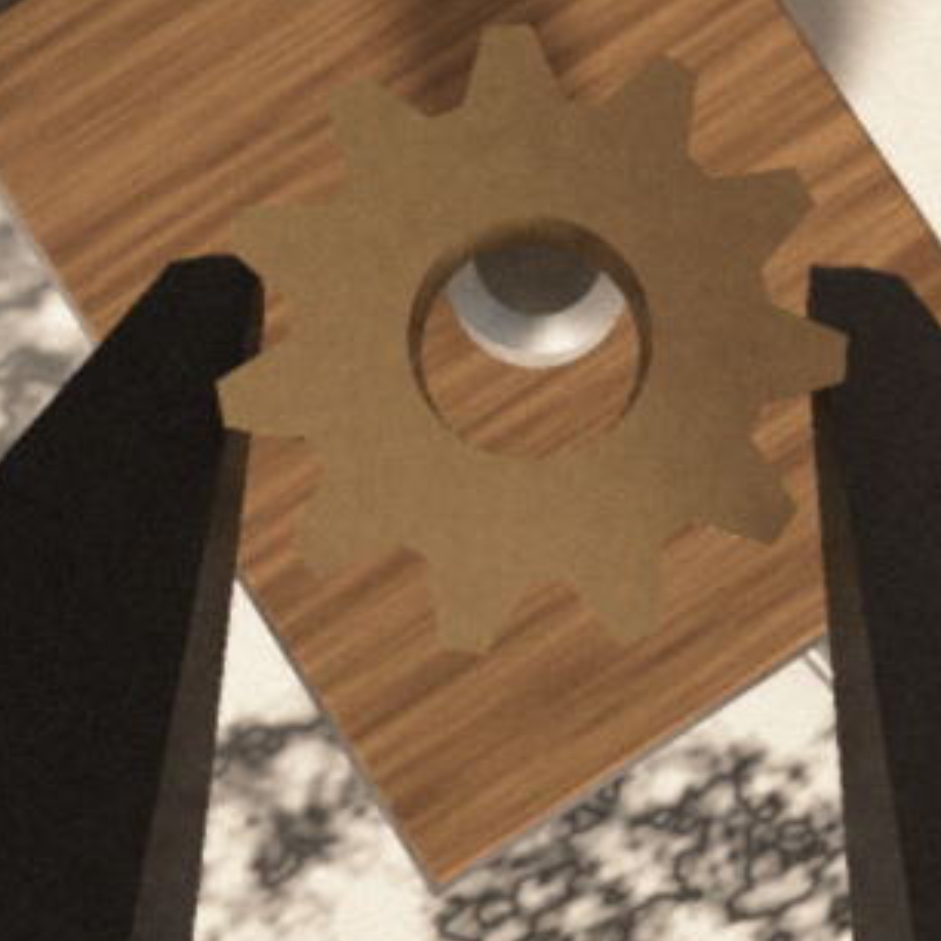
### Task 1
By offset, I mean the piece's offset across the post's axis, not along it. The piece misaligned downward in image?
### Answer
Yes
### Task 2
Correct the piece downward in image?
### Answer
No
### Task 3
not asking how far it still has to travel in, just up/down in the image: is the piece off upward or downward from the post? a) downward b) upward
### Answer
a
